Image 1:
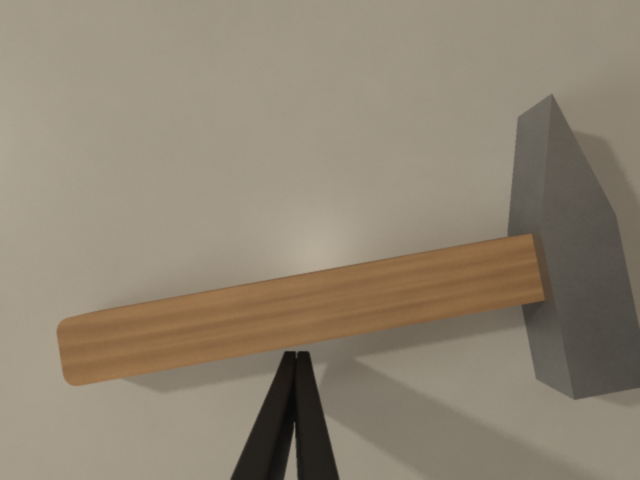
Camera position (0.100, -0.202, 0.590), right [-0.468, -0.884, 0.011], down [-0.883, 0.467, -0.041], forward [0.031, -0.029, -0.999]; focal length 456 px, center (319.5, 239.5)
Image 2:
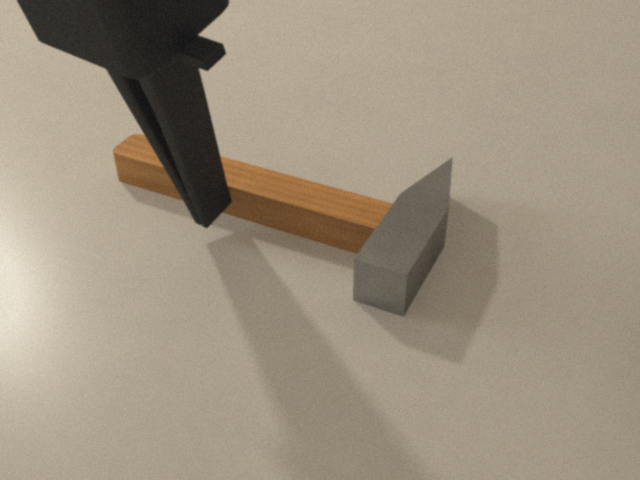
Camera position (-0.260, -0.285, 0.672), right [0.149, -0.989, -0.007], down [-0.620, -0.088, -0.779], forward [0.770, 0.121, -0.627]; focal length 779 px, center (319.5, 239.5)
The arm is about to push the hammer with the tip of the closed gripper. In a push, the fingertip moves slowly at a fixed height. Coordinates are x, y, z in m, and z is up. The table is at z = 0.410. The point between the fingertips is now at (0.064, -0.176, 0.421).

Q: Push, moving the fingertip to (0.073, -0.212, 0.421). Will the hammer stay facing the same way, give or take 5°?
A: No
